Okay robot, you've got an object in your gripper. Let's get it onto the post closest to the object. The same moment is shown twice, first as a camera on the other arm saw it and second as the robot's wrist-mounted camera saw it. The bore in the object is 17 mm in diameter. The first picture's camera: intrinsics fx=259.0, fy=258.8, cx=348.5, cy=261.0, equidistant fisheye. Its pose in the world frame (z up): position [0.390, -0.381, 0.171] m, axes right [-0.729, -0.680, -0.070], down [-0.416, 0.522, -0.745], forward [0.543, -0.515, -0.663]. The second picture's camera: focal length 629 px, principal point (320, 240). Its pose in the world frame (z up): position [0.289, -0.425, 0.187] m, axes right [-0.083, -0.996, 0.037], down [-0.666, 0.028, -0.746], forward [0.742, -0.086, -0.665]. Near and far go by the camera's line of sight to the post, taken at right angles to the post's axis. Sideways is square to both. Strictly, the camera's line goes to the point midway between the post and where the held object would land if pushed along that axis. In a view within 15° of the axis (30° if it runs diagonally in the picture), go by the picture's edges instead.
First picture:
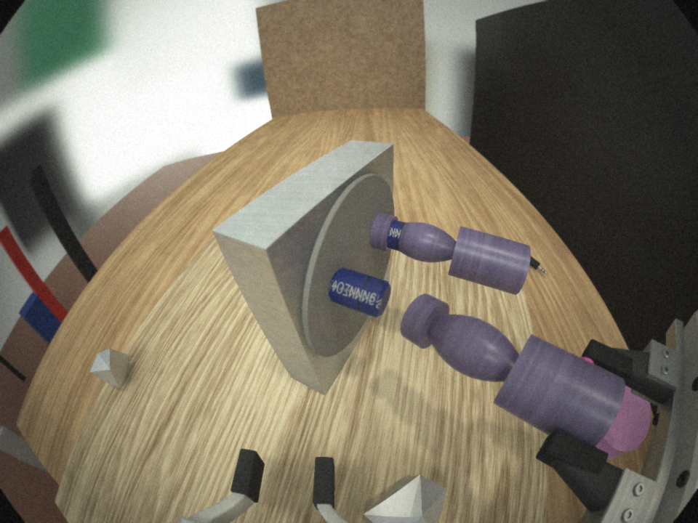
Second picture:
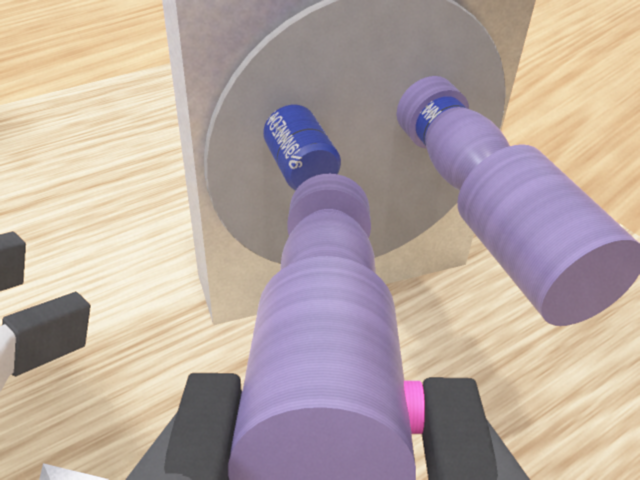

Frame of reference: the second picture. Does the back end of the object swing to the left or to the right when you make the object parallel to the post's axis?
Right
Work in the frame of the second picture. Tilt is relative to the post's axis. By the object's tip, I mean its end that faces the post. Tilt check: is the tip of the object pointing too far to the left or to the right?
right
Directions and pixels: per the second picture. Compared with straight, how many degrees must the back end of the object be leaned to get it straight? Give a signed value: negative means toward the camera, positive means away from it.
+21°
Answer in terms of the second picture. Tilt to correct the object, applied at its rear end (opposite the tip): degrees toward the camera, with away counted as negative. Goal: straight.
-21°
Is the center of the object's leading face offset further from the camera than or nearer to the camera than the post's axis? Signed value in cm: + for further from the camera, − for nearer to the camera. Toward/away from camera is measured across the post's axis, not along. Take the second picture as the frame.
0.11
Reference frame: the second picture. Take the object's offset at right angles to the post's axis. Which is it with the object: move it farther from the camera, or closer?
Move it closer to the camera, 1.1 mm.
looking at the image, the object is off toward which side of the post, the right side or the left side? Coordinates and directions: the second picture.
the left side
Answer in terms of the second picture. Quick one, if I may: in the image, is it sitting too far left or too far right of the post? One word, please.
left
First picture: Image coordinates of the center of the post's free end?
(385, 300)
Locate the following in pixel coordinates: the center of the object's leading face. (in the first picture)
(416, 316)
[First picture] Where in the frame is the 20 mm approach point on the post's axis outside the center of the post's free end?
(429, 315)
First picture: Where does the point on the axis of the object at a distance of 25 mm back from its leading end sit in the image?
(466, 343)
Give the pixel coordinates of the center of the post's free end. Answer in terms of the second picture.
(314, 171)
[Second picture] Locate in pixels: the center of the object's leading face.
(329, 209)
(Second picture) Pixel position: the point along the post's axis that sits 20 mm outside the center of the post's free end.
(340, 215)
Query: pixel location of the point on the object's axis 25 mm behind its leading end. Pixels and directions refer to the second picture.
(328, 259)
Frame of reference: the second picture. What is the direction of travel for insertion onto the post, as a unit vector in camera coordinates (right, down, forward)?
[-0.34, -0.64, 0.69]
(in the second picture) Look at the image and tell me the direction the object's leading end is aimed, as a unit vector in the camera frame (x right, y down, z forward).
[0.03, -0.50, 0.87]
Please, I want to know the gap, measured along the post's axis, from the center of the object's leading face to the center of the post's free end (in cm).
1.50 cm
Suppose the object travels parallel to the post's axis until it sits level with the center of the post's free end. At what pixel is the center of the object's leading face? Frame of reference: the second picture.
(310, 177)
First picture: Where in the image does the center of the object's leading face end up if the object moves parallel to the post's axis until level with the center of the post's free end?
(383, 305)
